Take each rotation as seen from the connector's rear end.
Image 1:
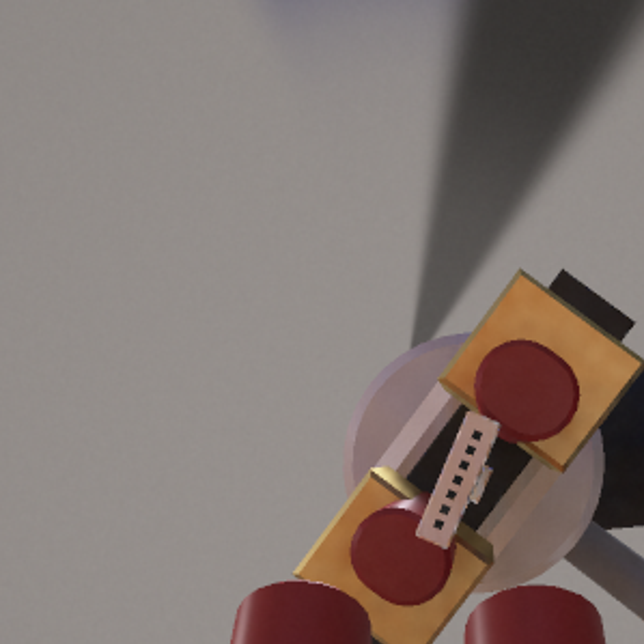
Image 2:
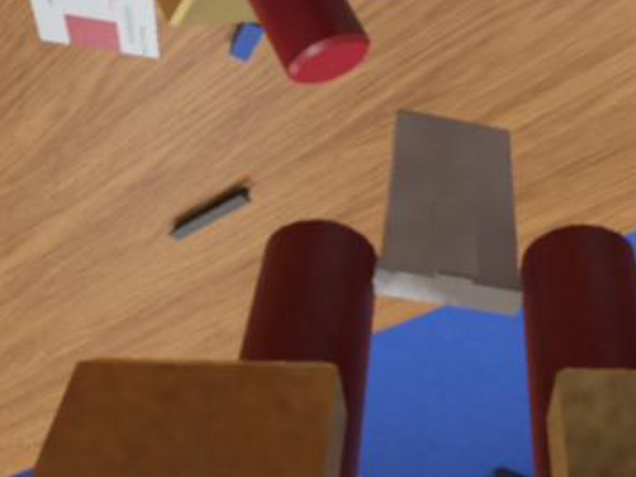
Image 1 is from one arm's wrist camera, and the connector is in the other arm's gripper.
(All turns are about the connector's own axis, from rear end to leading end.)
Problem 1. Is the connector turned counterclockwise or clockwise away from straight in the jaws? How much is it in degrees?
Clockwise, 13.9°
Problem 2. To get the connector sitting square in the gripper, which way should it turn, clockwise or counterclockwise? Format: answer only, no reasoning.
Counterclockwise
